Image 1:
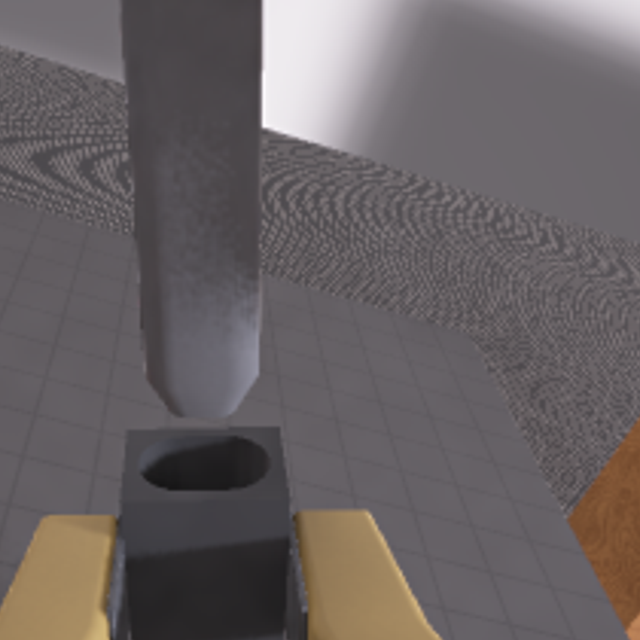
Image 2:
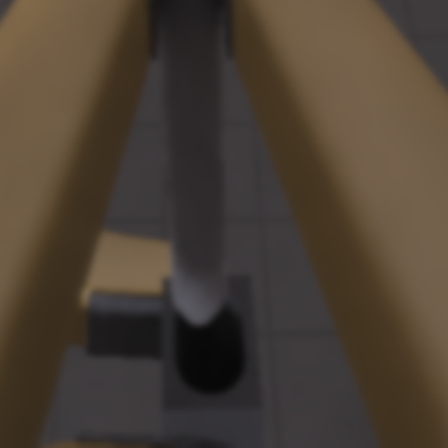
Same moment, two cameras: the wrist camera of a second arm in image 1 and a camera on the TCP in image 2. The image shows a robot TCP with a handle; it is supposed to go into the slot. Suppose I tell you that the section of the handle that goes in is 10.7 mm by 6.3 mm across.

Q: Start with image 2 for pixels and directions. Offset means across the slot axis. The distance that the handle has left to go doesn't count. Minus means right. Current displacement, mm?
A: 1 mm
